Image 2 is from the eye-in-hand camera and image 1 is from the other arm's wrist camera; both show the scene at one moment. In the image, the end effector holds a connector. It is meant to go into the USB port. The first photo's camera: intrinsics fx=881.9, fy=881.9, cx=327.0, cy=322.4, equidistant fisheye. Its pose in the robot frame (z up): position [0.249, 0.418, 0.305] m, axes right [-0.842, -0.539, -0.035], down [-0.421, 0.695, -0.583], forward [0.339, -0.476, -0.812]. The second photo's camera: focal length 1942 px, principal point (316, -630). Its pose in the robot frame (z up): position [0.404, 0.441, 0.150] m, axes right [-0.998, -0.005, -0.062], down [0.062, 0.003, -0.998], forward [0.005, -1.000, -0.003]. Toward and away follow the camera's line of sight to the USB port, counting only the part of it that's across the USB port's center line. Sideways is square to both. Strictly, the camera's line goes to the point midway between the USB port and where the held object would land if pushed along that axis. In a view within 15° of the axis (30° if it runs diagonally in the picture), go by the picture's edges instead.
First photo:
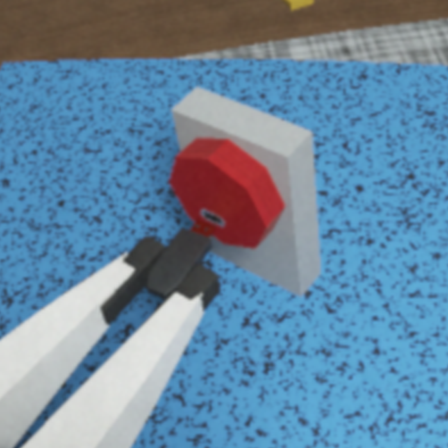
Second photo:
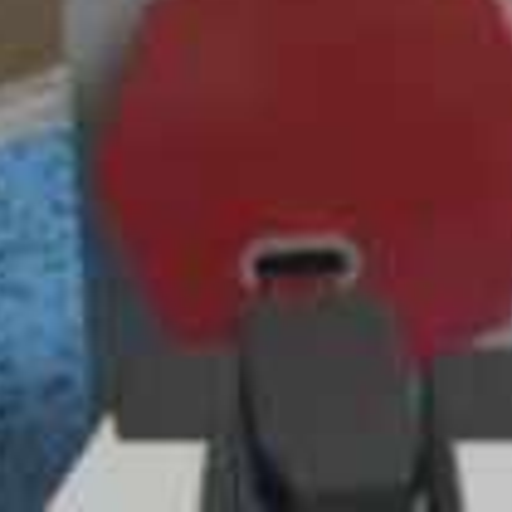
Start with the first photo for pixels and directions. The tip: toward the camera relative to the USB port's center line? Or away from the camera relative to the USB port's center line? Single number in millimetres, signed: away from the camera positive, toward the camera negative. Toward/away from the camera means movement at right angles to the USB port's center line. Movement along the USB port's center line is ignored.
0.3

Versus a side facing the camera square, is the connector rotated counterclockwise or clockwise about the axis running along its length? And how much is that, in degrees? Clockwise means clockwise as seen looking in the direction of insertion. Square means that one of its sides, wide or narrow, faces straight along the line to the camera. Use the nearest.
Unclear from this view: somewhere between 8° counterclockwise and 55° counterclockwise. A closer look or another angle would help.

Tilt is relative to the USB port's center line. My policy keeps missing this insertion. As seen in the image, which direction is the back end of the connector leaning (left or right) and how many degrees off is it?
Right, 6 degrees

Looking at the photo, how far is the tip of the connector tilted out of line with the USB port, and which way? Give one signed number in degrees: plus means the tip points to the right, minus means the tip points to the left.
-6°

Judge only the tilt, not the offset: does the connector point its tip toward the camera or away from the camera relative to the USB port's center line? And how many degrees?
Away, 4°
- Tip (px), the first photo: (206, 224)
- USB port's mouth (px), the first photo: (212, 217)
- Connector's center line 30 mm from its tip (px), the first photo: (164, 282)
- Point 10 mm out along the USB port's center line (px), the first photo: (196, 235)
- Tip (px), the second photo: (297, 286)
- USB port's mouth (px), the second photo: (300, 265)
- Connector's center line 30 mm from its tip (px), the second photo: (341, 470)
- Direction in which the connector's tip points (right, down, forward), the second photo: [-0.12, 0.00, 0.99]
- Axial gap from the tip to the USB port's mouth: 3.6 mm
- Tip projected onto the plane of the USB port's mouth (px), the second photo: (298, 268)
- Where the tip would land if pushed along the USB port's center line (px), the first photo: (212, 217)
